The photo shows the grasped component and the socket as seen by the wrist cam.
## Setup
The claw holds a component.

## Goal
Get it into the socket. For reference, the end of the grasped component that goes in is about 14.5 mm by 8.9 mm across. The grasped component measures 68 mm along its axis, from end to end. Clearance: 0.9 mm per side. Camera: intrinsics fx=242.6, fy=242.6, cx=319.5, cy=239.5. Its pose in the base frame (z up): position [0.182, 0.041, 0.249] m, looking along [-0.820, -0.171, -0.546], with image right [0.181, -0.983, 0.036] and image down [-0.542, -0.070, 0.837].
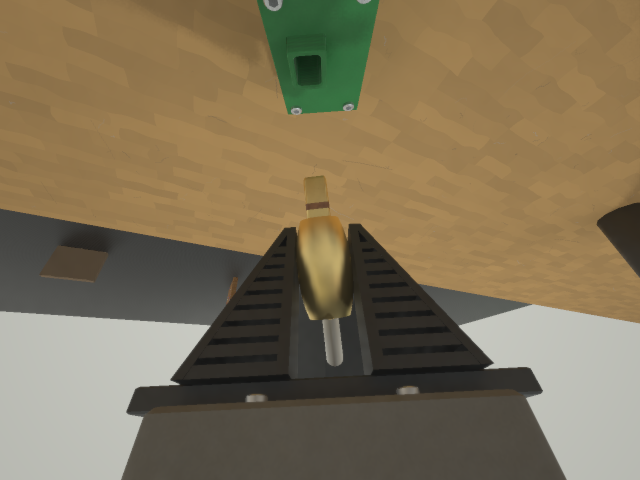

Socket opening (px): (308, 72)
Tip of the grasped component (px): (315, 182)
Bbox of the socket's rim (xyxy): [293, 55, 321, 87]
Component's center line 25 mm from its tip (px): (321, 242)
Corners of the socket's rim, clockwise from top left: (293, 58), (321, 55), (321, 85), (298, 87)
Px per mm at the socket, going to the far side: 1.8
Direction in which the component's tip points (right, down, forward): [-0.11, -0.98, 0.15]
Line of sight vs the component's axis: 68°
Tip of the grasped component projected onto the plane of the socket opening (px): (308, 75)
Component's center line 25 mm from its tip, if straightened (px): (318, 243)
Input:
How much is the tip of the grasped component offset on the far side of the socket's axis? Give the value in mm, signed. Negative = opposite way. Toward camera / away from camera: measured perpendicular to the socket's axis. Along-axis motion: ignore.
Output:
1.7
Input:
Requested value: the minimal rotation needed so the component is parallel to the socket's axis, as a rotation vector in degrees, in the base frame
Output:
[-2, -6, -2]
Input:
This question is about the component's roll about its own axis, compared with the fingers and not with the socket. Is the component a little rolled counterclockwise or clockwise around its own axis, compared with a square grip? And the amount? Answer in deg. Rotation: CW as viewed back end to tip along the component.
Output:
0°
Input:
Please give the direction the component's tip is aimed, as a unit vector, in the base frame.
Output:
[0.39, 0.15, -0.91]
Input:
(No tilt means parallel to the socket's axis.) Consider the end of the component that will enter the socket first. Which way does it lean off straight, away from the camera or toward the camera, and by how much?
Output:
Away from the camera, 5°
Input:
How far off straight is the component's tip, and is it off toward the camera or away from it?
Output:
5°, away from the camera
